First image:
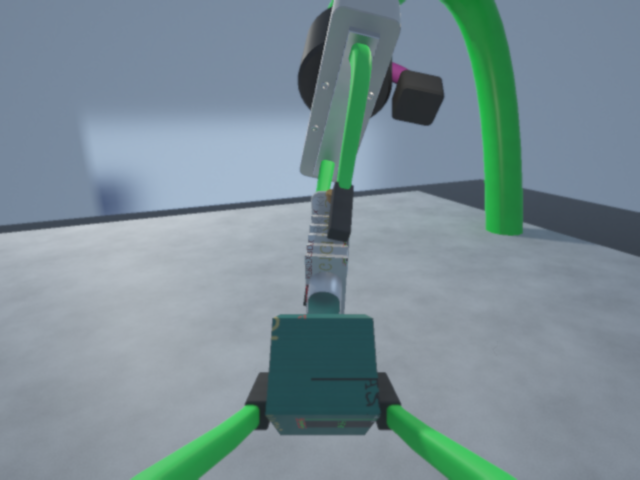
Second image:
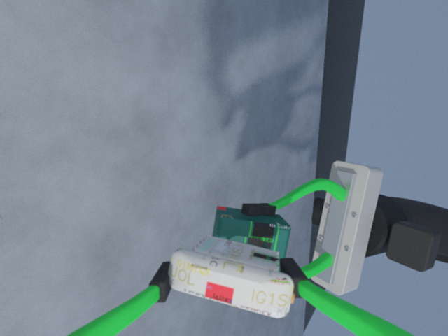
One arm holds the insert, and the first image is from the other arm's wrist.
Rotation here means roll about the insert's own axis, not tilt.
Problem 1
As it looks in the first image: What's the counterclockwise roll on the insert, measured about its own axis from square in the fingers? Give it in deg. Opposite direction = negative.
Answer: 12

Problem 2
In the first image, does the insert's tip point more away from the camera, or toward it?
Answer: Toward

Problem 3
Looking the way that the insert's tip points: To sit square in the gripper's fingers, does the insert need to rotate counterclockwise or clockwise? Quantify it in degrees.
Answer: 12° counterclockwise
